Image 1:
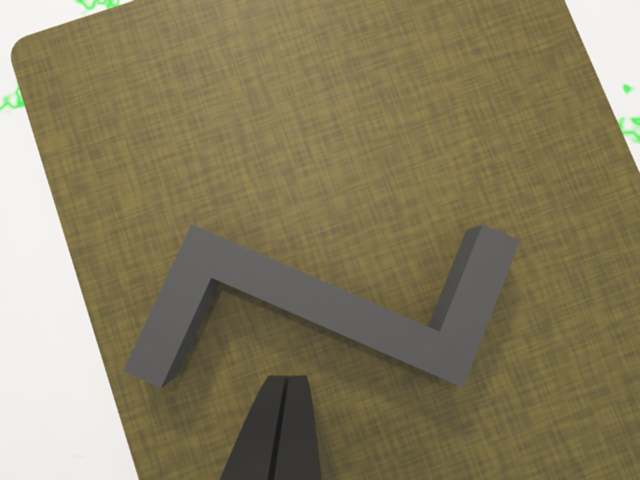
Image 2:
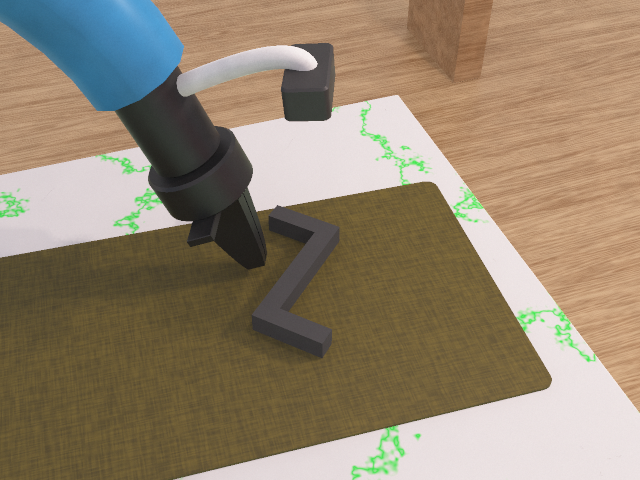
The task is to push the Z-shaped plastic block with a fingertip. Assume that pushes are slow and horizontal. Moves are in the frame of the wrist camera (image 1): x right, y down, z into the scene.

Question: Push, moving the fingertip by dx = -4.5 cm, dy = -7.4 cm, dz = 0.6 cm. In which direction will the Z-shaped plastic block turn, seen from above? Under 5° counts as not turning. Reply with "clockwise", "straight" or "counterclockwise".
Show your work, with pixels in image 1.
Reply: The push goes from (288, 390) to (171, 189).
In image 1, it goes mostly up.
The center of mass is at (324, 303).
The push's line passes left of the center of mass.
Pushing up, left of the center of mass, turns it clockwise.
Answer: clockwise

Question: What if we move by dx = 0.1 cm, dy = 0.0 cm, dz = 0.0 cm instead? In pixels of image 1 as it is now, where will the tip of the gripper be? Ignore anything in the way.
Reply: (290, 390)

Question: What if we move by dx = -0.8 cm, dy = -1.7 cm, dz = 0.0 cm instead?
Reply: (265, 344)
